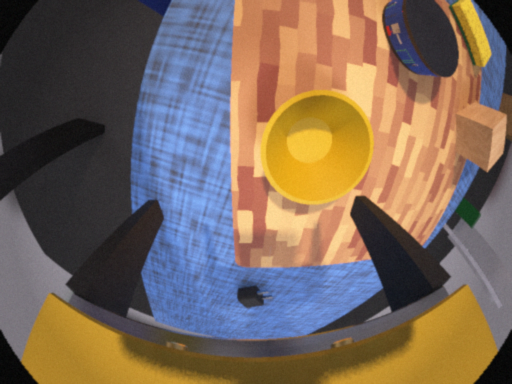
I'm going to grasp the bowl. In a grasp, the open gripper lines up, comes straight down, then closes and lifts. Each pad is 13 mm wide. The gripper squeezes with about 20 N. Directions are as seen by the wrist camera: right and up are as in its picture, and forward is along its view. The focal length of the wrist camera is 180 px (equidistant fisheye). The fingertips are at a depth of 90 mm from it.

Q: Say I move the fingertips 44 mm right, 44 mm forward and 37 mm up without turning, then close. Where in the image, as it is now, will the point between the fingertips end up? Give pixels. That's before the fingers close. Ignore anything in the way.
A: (312, 154)

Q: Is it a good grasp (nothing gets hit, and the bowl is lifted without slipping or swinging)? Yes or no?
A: Yes
